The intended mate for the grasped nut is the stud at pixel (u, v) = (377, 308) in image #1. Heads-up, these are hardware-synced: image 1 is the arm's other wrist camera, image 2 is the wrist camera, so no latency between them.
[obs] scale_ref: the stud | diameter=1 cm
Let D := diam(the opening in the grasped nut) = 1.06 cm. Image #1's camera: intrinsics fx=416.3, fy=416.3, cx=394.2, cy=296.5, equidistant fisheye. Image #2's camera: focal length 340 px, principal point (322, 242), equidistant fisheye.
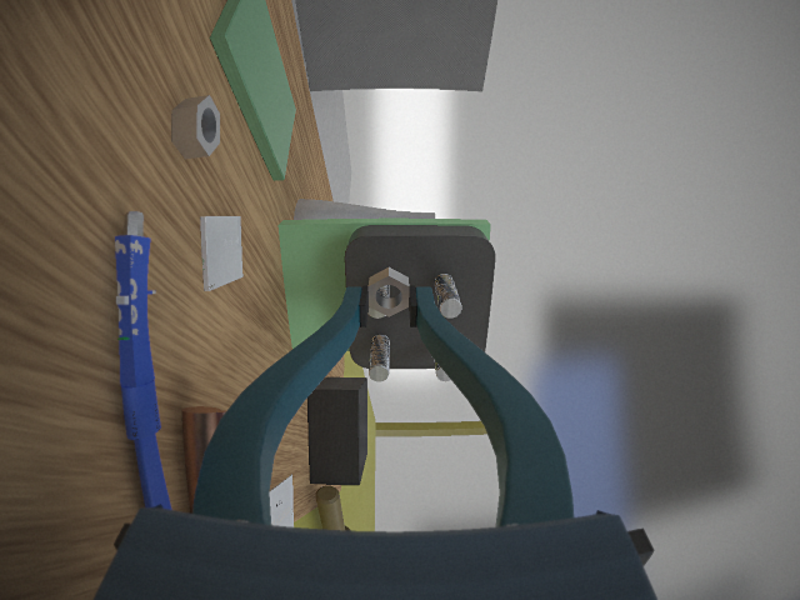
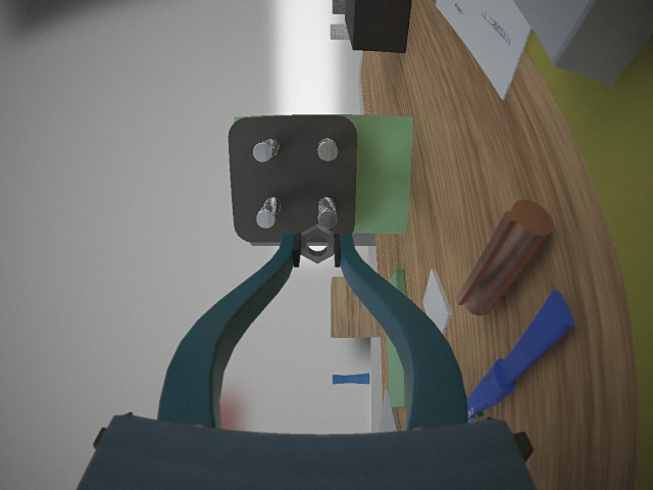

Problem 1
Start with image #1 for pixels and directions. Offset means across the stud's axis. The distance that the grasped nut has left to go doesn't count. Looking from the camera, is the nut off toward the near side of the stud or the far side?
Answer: Near side
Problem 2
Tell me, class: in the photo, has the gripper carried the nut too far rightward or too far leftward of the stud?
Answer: It has carried it too far rightward.
